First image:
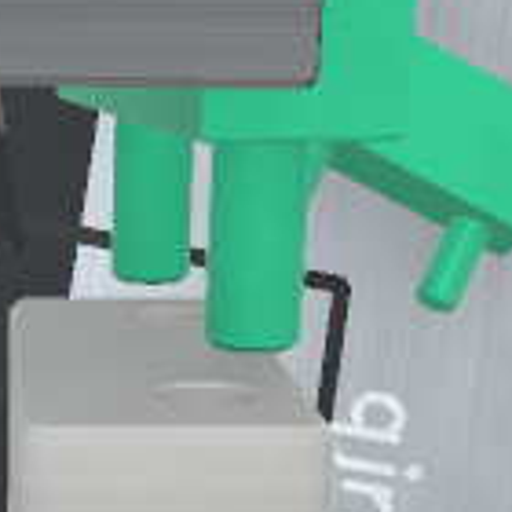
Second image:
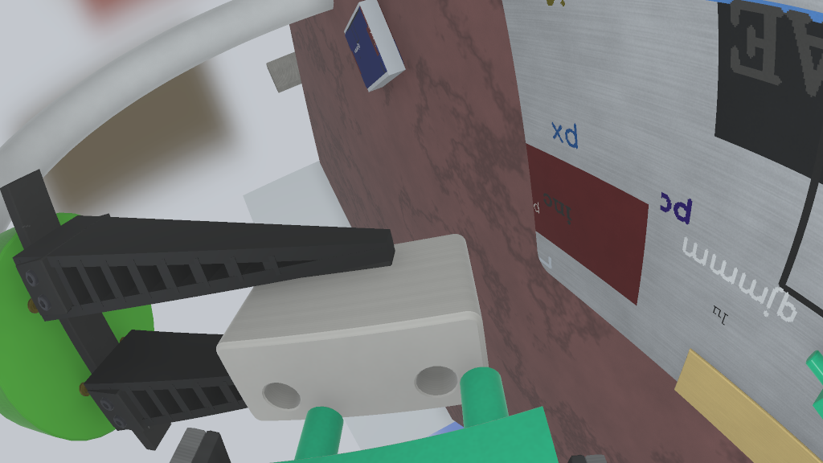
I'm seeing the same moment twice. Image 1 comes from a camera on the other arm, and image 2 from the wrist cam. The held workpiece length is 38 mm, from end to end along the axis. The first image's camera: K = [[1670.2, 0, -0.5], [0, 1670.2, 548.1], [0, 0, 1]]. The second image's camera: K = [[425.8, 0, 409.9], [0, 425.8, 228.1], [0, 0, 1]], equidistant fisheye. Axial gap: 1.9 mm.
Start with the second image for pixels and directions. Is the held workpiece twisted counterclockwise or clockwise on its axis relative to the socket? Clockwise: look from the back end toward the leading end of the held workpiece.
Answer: Counterclockwise
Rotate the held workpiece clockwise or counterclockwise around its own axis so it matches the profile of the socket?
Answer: Clockwise
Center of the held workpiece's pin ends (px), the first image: x=195, y=308
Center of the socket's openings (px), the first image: x=184, y=350
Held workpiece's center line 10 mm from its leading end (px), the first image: x=200, y=190
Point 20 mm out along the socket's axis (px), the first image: x=193, y=95
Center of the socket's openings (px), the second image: x=355, y=392
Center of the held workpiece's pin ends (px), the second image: x=398, y=401
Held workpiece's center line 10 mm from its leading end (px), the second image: x=396, y=443
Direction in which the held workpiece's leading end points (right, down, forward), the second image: [0.02, -0.40, 0.92]
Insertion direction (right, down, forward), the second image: [0.02, -0.40, 0.92]
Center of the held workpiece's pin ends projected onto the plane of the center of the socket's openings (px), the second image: x=399, y=393
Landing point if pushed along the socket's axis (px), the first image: x=194, y=330
